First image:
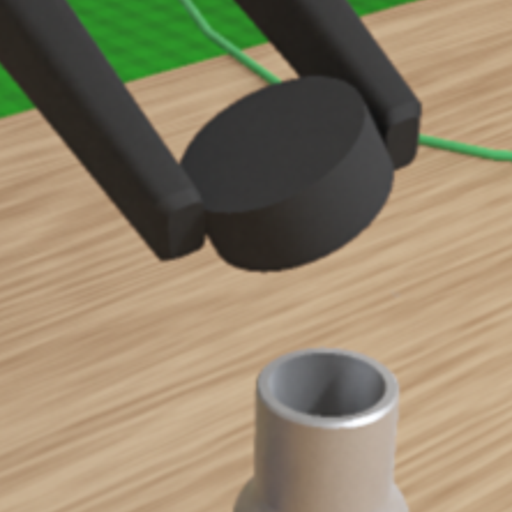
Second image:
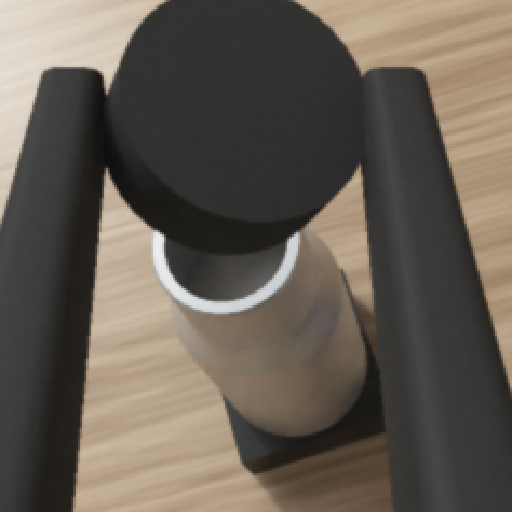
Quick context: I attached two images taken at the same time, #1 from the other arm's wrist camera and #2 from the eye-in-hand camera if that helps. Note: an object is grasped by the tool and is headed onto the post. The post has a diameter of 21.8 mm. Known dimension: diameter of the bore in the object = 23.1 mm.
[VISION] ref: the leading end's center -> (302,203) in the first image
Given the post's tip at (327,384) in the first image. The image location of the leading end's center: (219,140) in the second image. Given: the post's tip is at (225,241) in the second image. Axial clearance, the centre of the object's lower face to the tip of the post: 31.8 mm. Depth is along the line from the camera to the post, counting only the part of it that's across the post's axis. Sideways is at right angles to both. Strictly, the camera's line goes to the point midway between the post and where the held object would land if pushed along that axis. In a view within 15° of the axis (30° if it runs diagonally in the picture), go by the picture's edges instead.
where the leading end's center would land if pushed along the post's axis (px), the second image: (264,237)
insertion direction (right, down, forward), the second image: [0.19, 0.41, 0.89]
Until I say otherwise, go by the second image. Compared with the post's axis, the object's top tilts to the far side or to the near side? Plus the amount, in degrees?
near side, 14 degrees
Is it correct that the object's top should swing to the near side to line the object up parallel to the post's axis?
no
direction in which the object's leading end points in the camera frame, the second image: [-0.27, 0.37, 0.89]
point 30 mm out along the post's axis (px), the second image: (175,152)
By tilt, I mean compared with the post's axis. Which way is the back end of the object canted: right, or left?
It's canted right.
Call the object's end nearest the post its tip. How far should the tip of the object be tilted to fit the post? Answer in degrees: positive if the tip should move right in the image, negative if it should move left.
+23°
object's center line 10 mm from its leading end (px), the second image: (243,104)
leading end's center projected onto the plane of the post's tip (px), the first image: (295,393)
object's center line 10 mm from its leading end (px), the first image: (274,150)
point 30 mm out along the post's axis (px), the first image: (336,206)
